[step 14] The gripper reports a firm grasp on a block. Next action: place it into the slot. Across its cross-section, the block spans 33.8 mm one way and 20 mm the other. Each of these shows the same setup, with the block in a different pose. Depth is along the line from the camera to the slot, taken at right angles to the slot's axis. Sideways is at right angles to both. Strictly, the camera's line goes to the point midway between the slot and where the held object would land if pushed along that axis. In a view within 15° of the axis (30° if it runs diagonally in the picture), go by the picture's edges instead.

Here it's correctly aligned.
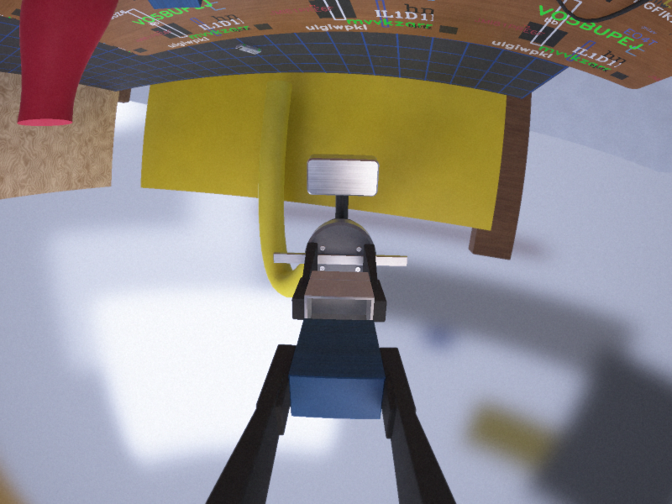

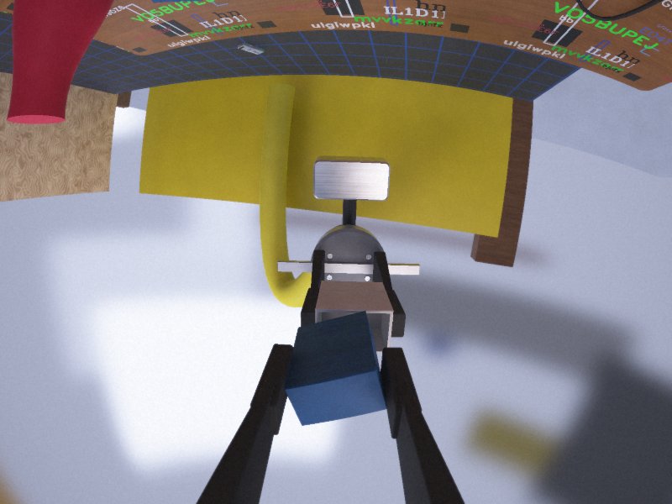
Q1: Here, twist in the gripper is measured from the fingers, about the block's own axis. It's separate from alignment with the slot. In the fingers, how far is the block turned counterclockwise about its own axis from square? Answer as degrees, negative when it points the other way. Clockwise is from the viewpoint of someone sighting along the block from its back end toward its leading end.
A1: 17
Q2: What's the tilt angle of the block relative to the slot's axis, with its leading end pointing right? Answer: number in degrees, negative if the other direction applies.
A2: -1
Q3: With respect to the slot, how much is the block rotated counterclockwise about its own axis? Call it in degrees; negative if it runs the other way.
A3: 17
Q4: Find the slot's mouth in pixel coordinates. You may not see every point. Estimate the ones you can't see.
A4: (353, 332)

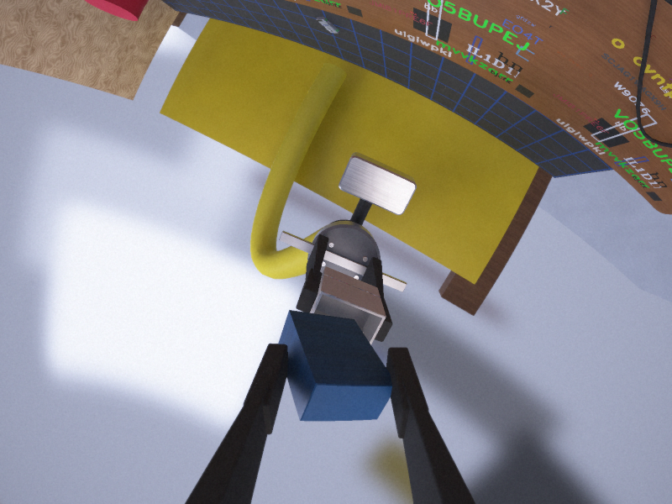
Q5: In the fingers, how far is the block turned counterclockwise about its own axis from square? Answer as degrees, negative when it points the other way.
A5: -19
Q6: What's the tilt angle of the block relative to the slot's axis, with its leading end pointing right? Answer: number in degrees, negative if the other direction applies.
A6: -19
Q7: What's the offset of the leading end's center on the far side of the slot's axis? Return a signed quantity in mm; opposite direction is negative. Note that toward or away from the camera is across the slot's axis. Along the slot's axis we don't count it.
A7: -4
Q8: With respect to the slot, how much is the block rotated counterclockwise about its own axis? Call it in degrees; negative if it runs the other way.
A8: 4
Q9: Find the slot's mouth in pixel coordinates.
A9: (344, 323)

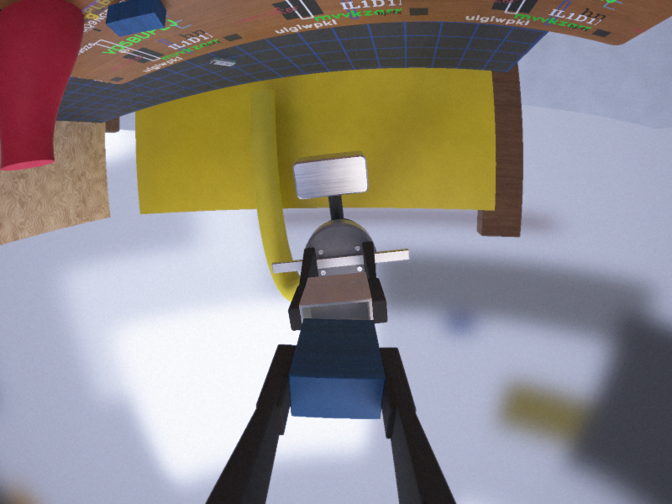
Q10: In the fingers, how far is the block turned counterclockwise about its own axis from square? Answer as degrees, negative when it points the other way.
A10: 0
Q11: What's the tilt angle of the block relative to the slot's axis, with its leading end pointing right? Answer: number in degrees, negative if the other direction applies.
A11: 0
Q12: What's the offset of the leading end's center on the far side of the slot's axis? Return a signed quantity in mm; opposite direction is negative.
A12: 0
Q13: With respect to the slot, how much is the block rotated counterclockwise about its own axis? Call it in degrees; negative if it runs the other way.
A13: -8
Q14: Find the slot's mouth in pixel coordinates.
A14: (337, 323)

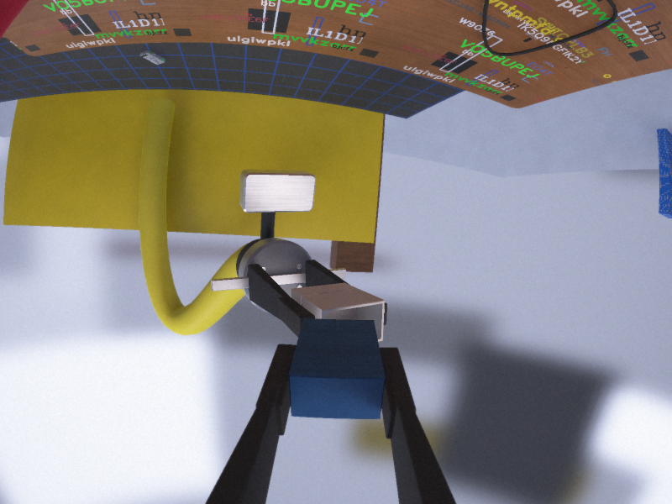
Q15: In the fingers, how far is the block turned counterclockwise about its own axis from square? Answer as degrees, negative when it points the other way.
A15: 0
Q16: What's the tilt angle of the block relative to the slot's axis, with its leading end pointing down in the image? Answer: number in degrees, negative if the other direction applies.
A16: -22
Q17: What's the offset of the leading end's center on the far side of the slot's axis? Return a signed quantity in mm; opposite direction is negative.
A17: -12
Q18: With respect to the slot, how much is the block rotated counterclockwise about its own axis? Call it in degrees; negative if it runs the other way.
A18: 0
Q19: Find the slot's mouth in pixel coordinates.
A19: (354, 326)

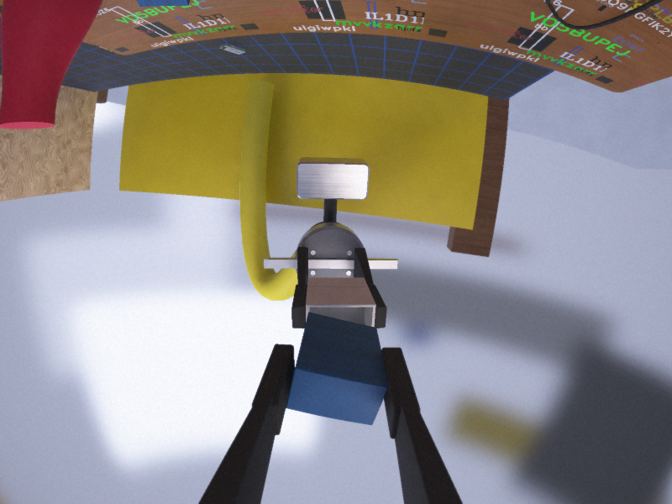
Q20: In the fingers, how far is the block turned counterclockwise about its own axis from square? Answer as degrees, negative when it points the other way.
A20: -13
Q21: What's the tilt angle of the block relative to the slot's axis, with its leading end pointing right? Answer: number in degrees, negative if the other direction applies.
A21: 4
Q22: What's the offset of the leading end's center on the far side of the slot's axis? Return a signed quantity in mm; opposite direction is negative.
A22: -4
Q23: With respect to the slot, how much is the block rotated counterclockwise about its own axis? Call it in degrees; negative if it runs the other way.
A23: -13
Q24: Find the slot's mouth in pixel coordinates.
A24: (340, 325)

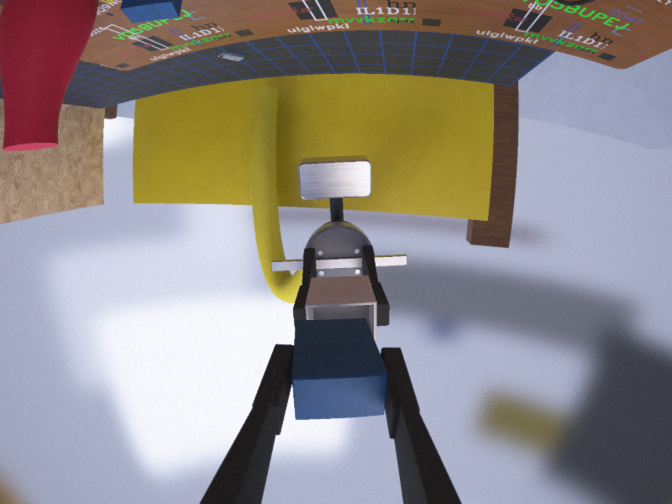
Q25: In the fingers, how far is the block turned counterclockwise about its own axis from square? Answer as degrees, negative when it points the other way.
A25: 1
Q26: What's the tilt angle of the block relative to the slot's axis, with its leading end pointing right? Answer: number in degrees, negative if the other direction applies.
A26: -5
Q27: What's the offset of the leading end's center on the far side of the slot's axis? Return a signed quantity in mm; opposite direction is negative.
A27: -2
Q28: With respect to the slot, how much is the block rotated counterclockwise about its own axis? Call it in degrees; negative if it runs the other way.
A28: -3
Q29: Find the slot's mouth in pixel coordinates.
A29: (341, 324)

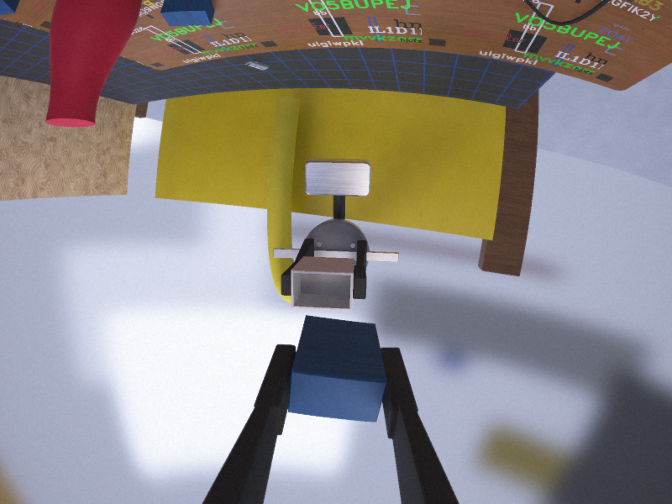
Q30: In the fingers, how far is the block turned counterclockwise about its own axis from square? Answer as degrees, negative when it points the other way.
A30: -6
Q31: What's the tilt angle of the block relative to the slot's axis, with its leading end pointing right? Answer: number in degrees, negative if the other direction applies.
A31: -3
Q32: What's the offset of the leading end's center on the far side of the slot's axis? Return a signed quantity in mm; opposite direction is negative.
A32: 7
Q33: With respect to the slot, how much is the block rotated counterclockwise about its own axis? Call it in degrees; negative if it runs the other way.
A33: -6
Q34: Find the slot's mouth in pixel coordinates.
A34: (321, 291)
